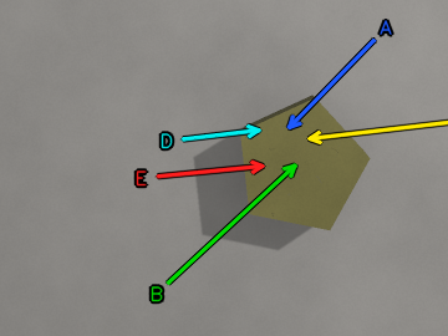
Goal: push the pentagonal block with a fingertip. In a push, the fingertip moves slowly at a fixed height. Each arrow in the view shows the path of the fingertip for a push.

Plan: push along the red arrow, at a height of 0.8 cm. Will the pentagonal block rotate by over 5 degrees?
No.
